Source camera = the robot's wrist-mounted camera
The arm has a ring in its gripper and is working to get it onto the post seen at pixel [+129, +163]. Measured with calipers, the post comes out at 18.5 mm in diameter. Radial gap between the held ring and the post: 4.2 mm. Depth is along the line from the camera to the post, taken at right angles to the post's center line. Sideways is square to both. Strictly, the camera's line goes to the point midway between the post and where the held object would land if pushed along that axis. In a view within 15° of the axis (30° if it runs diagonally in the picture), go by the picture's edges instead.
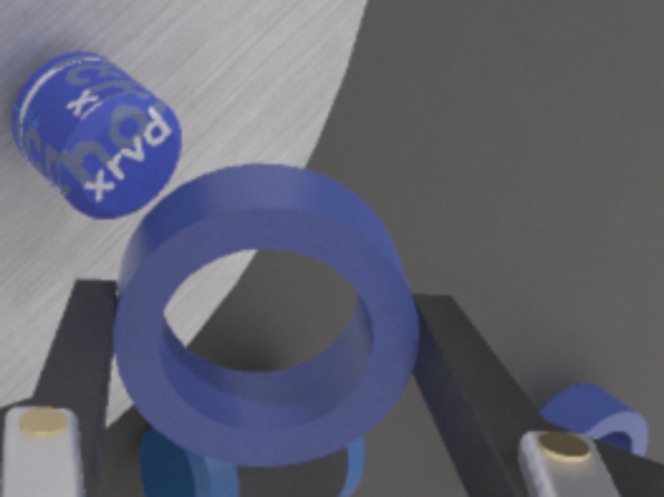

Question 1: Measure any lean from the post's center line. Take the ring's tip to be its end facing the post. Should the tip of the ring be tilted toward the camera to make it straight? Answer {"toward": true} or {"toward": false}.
{"toward": true}
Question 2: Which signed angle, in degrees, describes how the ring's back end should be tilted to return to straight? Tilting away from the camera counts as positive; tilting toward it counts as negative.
+24°
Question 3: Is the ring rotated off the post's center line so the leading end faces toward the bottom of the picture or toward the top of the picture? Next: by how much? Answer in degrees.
Up, 20°
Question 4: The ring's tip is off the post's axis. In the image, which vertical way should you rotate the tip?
Down
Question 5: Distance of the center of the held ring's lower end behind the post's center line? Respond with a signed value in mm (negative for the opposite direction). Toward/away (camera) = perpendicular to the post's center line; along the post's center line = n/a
22.5
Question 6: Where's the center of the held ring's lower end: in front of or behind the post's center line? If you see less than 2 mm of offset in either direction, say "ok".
Behind
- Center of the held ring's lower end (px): x=258, y=289
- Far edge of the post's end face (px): x=160, y=191
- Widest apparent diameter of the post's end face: 110 px
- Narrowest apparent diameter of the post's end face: 84 px
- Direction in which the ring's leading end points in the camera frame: [0.02, -0.36, 0.93]
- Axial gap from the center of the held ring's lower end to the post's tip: 11.0 mm
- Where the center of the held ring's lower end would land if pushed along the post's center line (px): x=214, y=249
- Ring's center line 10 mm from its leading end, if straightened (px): x=303, y=329
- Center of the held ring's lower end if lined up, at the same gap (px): x=172, y=202
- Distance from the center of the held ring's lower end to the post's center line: 22.6 mm
